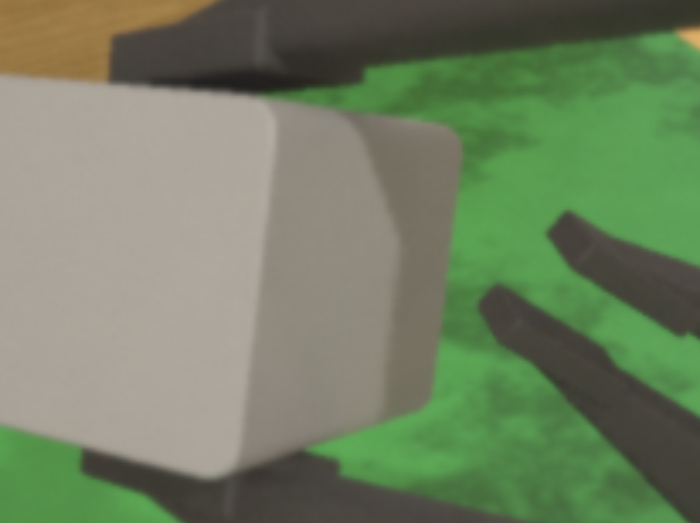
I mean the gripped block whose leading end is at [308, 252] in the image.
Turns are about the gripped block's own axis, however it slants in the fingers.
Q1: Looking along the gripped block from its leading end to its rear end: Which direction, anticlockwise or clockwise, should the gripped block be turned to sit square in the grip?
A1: Clockwise

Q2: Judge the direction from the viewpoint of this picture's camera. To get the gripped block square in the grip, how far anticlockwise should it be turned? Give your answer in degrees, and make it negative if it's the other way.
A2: 5

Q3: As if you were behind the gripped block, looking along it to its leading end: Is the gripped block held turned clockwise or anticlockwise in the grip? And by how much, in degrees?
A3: Clockwise, 5 degrees
